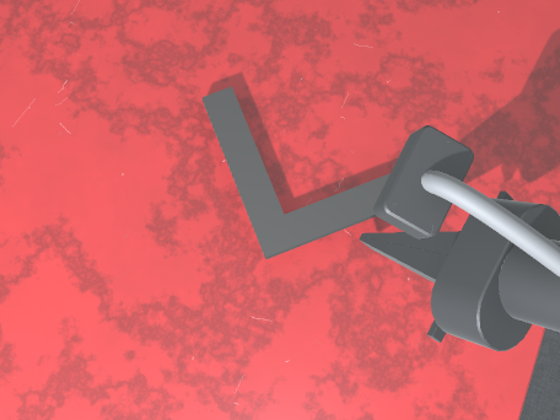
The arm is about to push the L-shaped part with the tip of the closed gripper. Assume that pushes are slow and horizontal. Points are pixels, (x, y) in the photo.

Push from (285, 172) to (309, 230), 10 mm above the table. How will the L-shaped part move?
It slides along with almost no turn.
